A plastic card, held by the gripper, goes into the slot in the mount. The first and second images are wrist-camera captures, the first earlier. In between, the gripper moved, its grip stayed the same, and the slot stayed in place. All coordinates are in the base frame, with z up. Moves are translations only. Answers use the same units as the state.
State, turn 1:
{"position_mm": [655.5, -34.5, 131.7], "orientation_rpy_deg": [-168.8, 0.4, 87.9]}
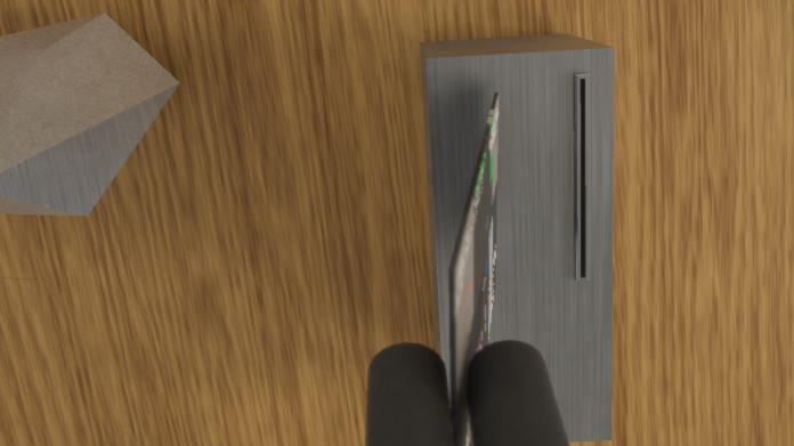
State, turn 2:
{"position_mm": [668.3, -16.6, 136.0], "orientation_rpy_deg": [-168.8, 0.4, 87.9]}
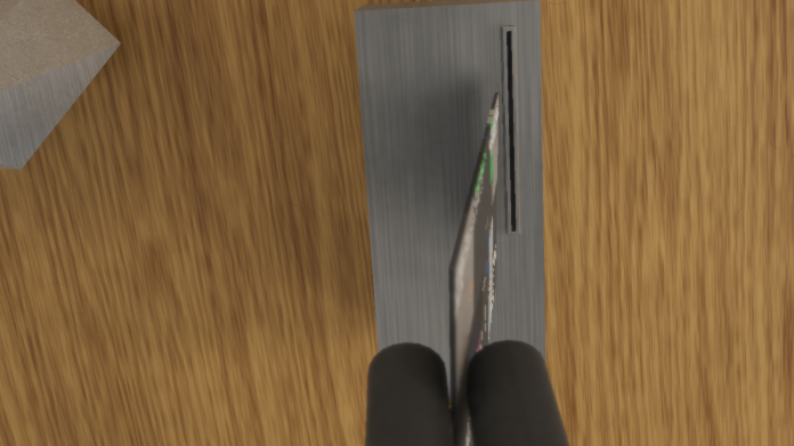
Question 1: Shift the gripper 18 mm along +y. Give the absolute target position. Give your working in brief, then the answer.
Now at [668.3, -16.6, 136.0]
Move by [0.0, 18.0, 0.0]
x: 668.3 + 0.0 = 668.3
y: -16.6 + 18.0 = 1.4
z: 136.0 + 0.0 = 136.0
So: [668.3, 1.4, 136.0]
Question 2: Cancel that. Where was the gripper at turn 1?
[655.5, -34.5, 131.7]
